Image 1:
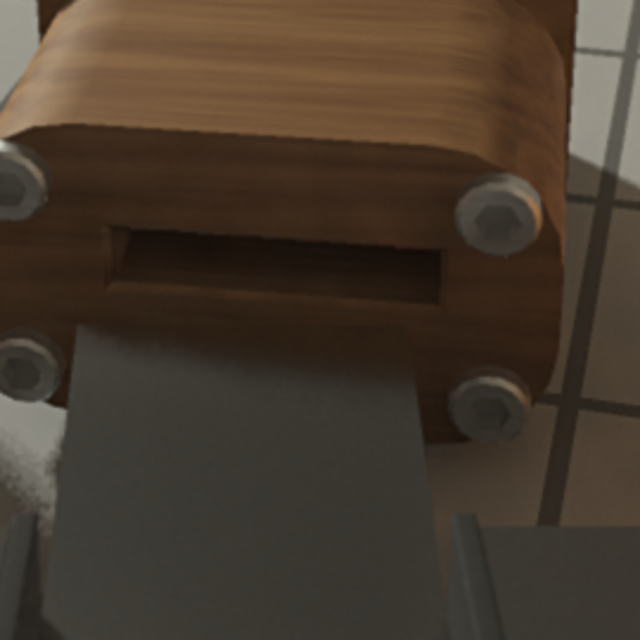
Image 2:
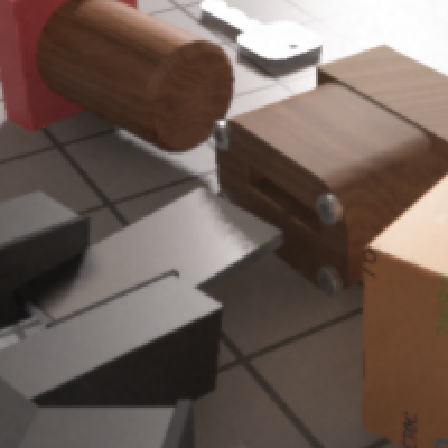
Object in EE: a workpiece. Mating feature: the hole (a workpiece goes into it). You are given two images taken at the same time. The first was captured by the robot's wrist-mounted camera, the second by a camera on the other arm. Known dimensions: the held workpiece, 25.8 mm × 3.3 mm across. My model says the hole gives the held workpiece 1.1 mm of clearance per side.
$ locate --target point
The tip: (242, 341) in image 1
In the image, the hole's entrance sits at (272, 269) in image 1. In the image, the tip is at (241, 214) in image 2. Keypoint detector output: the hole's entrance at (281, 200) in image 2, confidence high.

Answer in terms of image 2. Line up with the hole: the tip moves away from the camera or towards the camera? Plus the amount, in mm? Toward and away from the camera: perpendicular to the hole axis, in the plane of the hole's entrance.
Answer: Towards, 1 mm

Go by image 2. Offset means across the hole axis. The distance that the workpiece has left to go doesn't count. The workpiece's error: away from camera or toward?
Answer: Away from the camera.

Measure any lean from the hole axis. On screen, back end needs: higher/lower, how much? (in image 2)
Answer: Higher, 6°

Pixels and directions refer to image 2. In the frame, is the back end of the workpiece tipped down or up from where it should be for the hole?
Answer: down

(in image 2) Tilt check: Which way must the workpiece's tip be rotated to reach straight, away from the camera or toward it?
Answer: The tip must be rotated 7° toward the camera.

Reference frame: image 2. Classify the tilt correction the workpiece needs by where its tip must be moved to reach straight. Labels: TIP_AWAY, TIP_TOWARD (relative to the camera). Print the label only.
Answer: TIP_TOWARD
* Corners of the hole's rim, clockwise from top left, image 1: (107, 230), (441, 254), (439, 309), (111, 284)
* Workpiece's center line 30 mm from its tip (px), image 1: (244, 620)
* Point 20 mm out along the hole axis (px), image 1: (233, 418)
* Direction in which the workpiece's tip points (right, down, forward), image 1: [0.00, -0.44, 0.90]
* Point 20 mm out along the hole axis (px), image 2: (206, 232)
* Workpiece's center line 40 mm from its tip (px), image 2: (94, 301)
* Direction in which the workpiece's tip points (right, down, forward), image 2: [0.64, -0.36, 0.68]
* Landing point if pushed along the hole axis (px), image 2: (279, 198)
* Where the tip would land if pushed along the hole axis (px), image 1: (261, 269)
